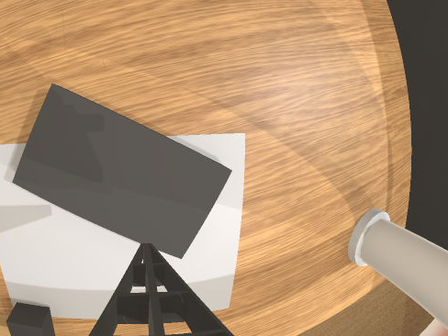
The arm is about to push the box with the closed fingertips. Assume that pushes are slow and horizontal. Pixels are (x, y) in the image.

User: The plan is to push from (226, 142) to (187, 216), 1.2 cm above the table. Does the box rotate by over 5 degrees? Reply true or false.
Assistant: true

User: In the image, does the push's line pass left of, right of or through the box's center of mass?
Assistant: Right of it

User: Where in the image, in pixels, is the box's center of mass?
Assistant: (120, 174)
